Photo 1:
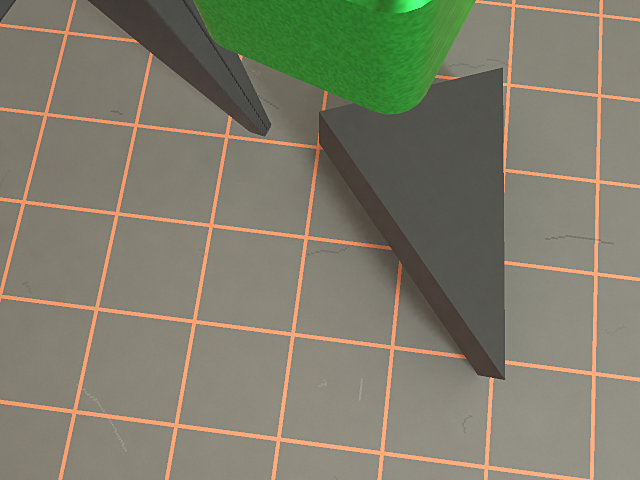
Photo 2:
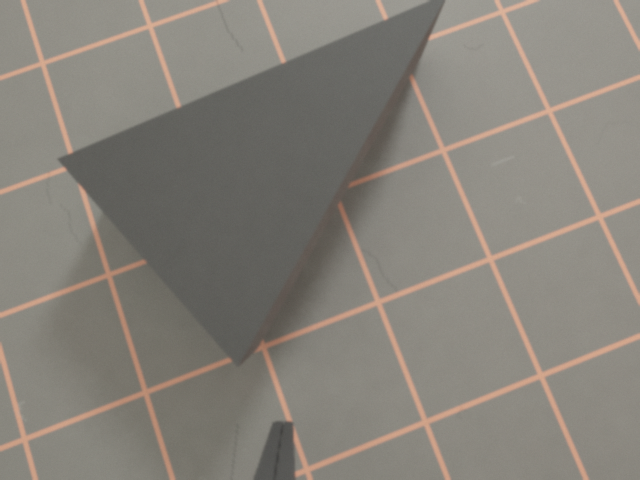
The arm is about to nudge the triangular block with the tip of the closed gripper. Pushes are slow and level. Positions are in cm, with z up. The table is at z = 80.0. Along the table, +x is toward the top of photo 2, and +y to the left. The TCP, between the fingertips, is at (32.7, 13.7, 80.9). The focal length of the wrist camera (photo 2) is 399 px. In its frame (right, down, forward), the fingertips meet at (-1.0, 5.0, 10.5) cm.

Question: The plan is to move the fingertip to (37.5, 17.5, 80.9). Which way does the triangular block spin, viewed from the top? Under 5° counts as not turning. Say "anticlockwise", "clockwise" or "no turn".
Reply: no turn

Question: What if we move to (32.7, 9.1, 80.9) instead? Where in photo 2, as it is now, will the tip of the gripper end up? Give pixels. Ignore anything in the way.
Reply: (458, 429)
